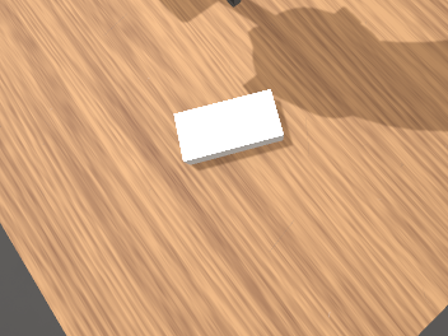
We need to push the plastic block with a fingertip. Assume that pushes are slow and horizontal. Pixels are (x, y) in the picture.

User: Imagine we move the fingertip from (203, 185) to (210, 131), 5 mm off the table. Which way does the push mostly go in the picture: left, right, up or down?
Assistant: up

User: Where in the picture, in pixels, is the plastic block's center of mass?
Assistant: (230, 127)

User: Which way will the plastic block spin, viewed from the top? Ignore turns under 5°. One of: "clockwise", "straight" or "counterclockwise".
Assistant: clockwise
